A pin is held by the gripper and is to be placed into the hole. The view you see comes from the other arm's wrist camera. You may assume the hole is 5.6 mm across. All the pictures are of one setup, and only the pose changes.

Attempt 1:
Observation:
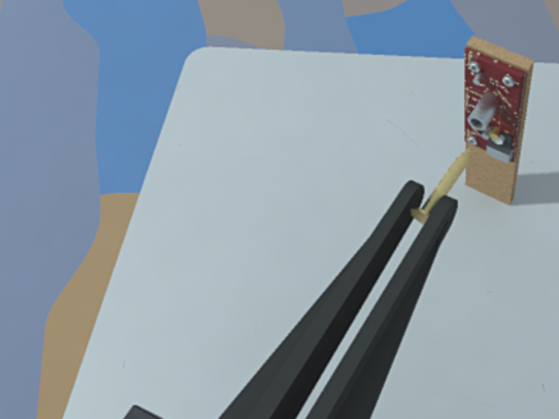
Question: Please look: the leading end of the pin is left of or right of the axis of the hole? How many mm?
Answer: right, 3.3 mm

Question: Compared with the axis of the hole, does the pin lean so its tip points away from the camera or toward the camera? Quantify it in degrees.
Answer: toward, 2°

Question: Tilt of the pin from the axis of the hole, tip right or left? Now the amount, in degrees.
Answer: right, 2°
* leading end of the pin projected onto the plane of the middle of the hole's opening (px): (484, 126)

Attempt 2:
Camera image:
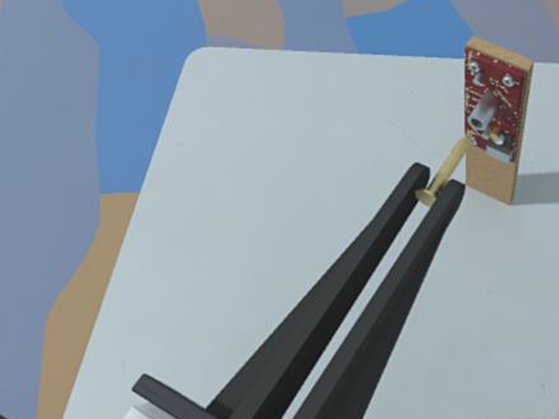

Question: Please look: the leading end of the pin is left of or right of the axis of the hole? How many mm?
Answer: 0.0 mm

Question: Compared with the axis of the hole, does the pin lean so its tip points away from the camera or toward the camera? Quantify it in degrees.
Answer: 0°

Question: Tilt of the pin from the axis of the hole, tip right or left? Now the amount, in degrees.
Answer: 0°
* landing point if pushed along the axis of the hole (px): (476, 123)

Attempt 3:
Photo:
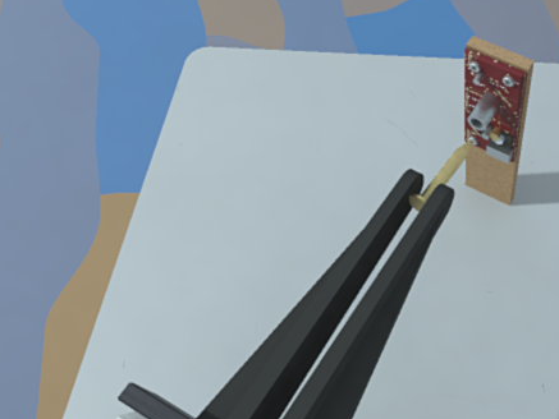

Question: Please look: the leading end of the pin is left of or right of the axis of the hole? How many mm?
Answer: right, 1.8 mm

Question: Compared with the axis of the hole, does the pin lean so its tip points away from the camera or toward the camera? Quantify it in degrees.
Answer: away, 1°

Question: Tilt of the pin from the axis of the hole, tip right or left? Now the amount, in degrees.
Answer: right, 4°
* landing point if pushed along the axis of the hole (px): (480, 125)

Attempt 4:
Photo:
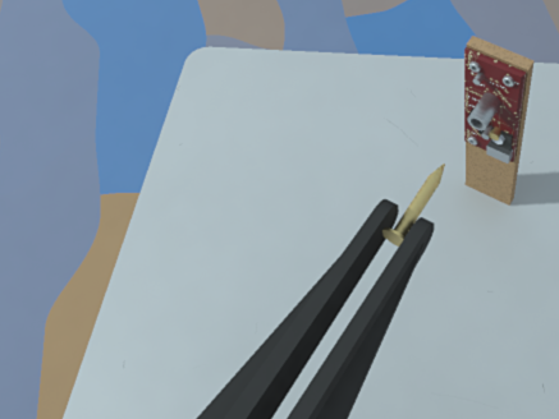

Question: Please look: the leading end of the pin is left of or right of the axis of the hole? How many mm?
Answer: left, 2.0 mm

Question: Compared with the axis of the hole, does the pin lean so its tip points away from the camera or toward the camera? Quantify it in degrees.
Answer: 0°

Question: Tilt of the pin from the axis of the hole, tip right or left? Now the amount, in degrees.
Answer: 0°
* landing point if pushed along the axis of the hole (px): (474, 117)

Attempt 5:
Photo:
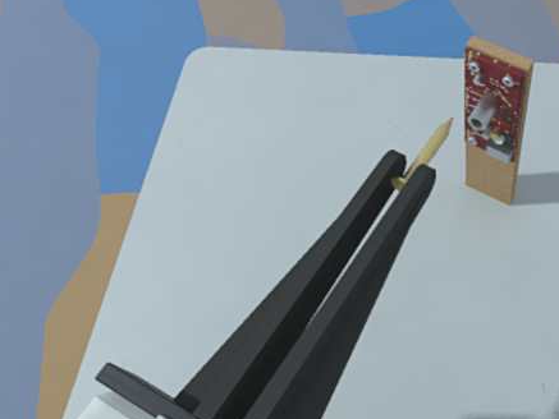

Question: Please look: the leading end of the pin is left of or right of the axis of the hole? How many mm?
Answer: left, 9.1 mm

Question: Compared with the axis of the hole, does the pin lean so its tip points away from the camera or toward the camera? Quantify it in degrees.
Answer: toward, 2°

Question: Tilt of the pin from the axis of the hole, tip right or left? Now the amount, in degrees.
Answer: right, 1°
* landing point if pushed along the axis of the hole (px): (460, 106)

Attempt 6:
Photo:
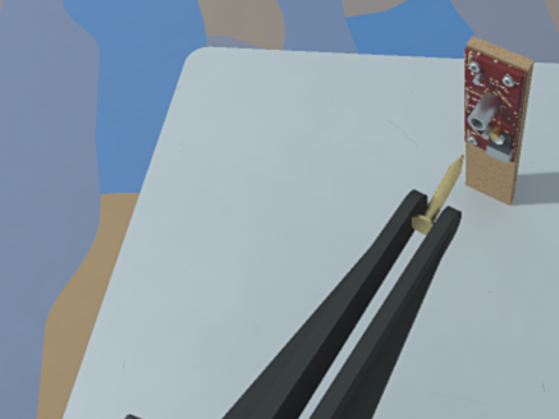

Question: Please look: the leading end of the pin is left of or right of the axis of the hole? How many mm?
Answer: right, 2.2 mm

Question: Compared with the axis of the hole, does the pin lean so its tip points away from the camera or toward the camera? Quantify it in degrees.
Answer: away, 6°

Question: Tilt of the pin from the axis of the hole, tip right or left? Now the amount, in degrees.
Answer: left, 3°
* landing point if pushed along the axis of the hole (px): (481, 126)

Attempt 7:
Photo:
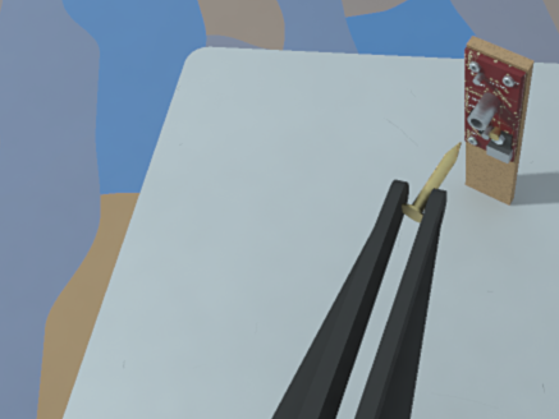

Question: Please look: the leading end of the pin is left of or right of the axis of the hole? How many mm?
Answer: left, 1.3 mm

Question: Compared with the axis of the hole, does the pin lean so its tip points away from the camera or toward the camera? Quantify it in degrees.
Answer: toward, 2°

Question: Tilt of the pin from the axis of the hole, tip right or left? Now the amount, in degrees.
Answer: 0°
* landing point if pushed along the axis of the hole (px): (474, 121)

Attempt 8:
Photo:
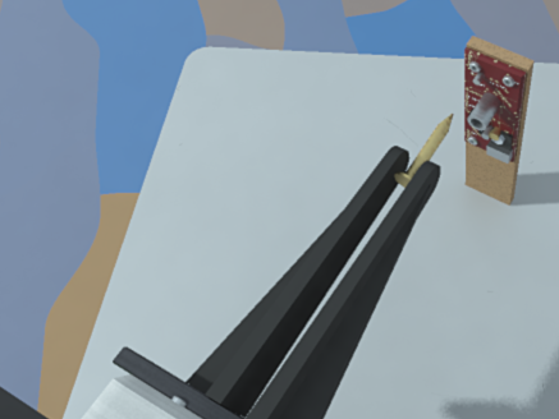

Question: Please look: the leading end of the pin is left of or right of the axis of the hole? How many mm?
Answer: left, 10.0 mm

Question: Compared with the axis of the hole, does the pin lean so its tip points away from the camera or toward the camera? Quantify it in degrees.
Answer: toward, 4°

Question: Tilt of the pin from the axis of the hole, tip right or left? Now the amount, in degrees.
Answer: 0°
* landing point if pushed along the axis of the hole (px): (452, 113)
